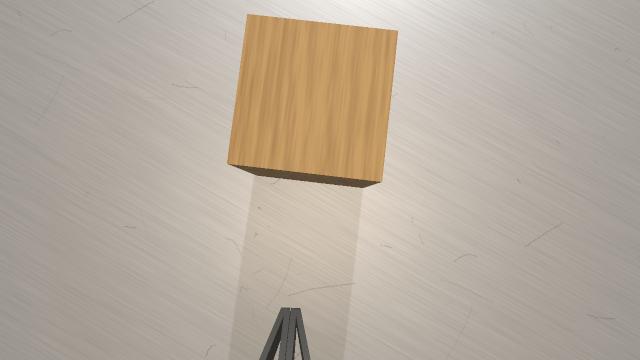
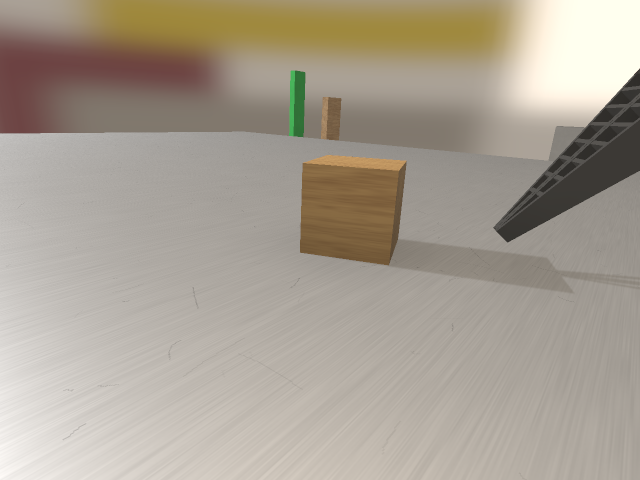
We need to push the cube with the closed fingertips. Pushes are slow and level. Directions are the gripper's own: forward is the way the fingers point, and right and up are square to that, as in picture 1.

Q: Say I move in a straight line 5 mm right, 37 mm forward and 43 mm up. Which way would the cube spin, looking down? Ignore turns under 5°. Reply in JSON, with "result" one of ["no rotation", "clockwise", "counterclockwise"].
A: {"result": "no rotation"}

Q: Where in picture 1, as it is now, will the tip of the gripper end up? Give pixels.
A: (310, 156)

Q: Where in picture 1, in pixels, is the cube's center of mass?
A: (315, 115)

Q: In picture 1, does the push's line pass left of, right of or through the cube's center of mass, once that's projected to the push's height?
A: Through it

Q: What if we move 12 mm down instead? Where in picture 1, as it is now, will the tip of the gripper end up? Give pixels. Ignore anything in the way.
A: (292, 331)

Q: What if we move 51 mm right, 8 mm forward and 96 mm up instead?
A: (529, 20)
